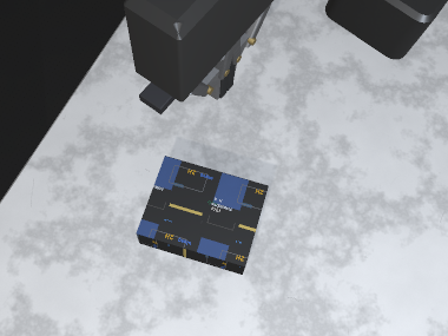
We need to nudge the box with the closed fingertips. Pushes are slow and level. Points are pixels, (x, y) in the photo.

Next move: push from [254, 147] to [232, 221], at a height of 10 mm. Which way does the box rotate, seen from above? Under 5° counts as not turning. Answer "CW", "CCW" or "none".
CW
